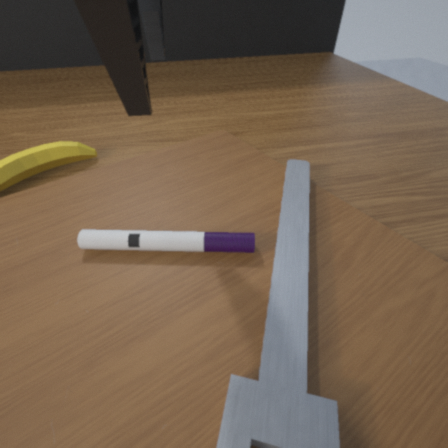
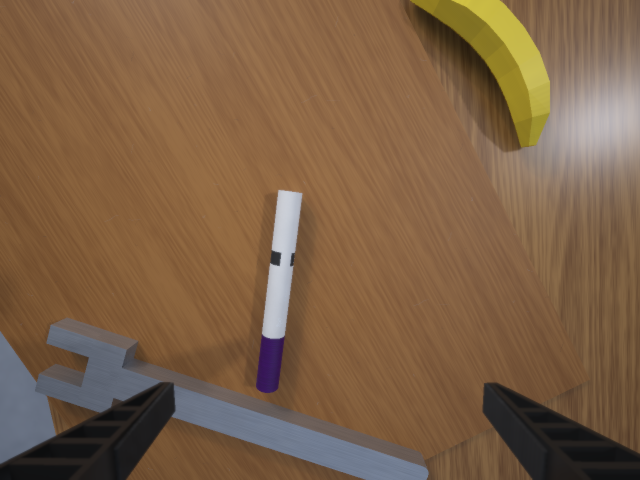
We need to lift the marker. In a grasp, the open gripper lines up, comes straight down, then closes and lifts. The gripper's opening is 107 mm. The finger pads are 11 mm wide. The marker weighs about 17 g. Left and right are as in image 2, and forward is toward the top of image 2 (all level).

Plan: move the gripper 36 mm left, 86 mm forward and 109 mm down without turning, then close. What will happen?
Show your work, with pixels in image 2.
Open fingertips: (193, 174) and (354, 172)
Their height above the table: 9 mm
Way in: clear.
Between the pads: nothing. They close 5 mm to the side of it.
Answer: The fingers miss it, and close on air.

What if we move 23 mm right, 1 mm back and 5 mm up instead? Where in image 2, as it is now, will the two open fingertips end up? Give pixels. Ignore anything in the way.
(236, 409) and (560, 410)

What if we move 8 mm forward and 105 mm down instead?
(247, 290) and (406, 289)
